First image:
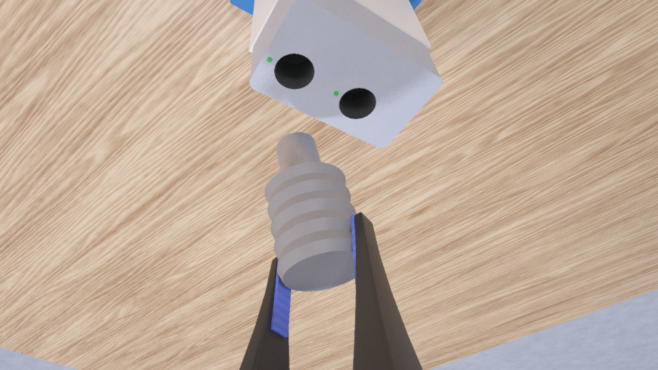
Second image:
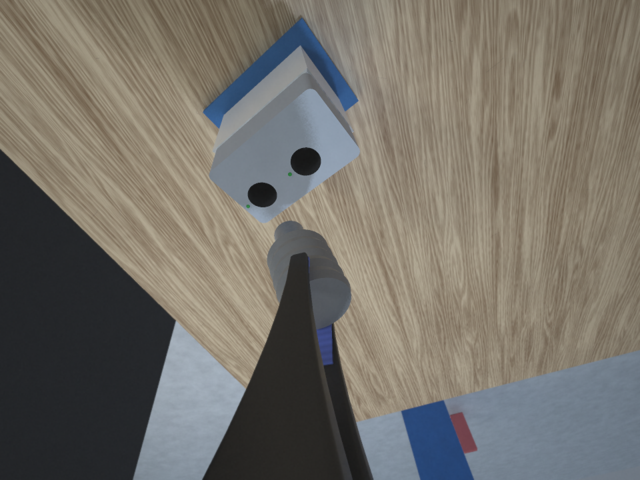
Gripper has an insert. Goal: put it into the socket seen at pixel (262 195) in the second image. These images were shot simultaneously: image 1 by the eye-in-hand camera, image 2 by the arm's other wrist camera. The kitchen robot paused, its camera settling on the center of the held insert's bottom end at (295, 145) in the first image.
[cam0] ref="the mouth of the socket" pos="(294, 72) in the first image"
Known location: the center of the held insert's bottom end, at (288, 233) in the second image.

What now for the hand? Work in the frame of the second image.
Swing the insert's rear end 10.4 deg left and 6.0 deg away from the camera, pivoting on its tip. Shift the insert 13.1 mm left and 4.4 mm towards the camera. Then push it straight in.
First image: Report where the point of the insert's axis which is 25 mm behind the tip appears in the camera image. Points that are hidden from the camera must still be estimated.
(309, 202)
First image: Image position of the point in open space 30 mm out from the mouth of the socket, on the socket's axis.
(295, 119)
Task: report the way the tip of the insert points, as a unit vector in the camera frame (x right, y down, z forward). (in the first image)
[-0.22, -0.79, 0.58]
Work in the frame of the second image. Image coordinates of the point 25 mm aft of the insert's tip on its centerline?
(301, 264)
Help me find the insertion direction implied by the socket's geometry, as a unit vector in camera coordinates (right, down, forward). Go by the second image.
[-0.10, -0.63, 0.77]
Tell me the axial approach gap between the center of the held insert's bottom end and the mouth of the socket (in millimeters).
27.0
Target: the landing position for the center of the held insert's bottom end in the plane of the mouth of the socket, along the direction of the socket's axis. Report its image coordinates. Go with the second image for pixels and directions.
(287, 202)
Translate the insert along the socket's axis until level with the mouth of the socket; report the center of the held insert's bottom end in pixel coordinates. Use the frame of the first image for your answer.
(294, 102)
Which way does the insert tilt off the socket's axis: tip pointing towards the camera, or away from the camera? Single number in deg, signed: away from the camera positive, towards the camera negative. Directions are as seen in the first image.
-8.3
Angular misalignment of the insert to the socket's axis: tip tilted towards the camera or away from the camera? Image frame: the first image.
towards
